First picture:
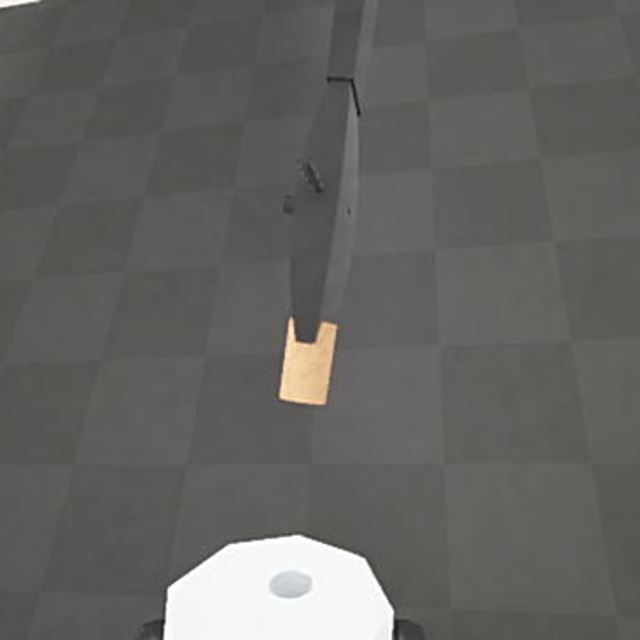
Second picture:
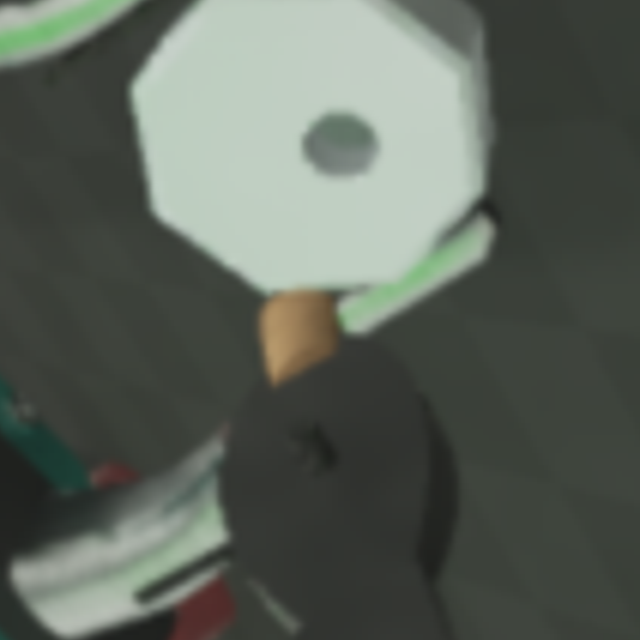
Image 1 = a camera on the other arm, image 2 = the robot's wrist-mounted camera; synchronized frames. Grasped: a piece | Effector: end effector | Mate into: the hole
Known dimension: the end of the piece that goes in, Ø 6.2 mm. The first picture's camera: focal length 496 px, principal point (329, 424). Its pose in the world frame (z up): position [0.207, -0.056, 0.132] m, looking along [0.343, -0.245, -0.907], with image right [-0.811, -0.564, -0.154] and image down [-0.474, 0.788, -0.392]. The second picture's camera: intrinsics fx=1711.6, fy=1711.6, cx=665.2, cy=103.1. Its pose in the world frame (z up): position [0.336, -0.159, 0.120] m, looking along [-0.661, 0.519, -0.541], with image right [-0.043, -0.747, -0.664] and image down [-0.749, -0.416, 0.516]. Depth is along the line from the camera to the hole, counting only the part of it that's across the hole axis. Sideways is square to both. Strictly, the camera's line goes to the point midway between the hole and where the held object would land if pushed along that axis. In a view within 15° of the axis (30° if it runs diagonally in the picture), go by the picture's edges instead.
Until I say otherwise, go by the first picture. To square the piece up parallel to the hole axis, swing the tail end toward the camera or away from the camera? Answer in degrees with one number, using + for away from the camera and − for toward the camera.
-12
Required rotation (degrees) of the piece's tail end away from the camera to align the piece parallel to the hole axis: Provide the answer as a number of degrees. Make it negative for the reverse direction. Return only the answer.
-12
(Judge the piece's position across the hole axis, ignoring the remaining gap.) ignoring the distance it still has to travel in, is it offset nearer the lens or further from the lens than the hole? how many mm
nearer the lens, 0.9 mm
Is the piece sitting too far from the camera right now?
No
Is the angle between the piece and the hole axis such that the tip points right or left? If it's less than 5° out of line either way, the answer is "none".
Left
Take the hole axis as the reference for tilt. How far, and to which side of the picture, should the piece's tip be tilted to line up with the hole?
9° to the right
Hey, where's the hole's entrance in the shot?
(290, 583)
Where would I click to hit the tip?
(302, 400)
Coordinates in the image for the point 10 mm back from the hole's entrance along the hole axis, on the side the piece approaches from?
(289, 526)
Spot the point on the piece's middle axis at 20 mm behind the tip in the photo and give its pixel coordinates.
(323, 248)
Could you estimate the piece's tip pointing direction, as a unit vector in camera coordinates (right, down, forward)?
[-0.14, 0.98, 0.11]
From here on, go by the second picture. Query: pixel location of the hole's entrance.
(340, 146)
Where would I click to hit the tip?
(300, 319)
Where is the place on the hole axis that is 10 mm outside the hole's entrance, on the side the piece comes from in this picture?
(325, 190)
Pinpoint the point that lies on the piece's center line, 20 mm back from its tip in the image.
(331, 451)
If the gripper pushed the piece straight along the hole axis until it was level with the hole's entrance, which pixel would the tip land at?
(348, 168)
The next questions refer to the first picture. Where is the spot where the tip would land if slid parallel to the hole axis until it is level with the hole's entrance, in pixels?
(304, 586)
